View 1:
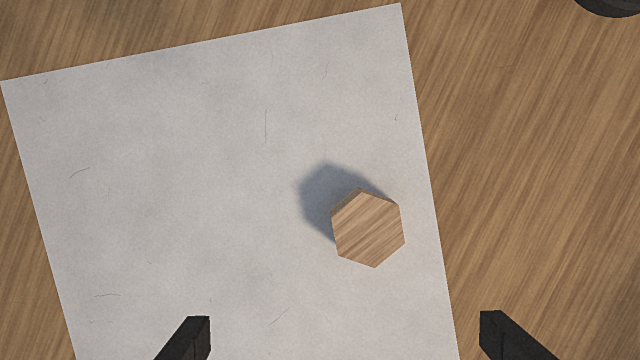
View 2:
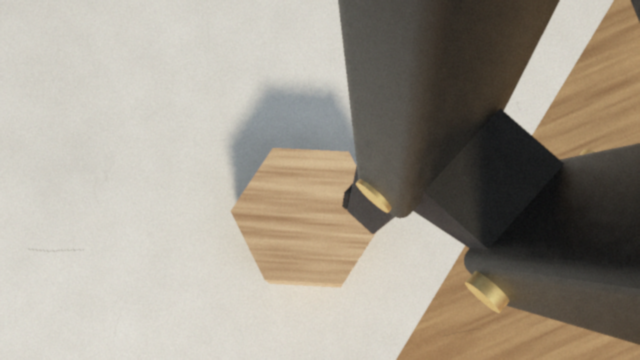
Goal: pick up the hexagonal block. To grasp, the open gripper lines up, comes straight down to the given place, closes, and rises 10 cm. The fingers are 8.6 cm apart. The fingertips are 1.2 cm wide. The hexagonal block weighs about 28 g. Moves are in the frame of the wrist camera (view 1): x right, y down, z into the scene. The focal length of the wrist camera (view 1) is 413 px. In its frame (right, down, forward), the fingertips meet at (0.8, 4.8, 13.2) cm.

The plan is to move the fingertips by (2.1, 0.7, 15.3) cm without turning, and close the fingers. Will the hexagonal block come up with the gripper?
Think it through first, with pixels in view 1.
Open fingertips: (300, 261) and (424, 259)
Their height above the table: 1.2 cm
Way in: clear.
The fingers overlap it by 1.5 cm from their tips.
They only catch its edge, so the first finger pushes it aside.
Answer: No
